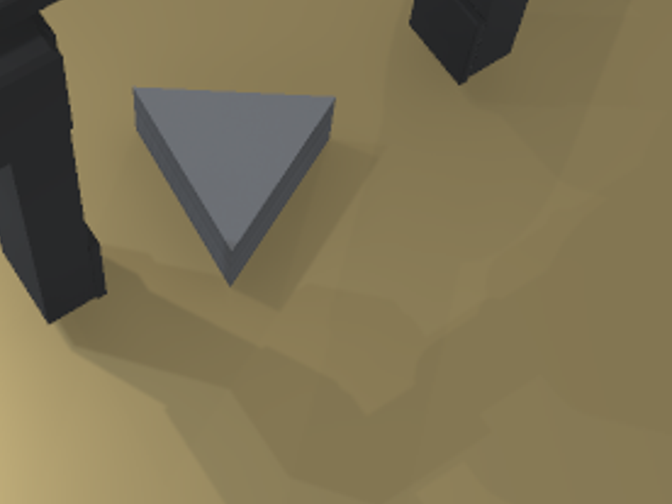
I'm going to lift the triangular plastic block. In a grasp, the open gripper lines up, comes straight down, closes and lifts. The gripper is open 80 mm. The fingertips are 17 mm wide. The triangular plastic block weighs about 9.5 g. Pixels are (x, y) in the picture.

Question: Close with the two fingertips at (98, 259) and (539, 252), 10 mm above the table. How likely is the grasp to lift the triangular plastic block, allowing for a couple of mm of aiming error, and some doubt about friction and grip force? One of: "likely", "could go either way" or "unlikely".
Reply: could go either way
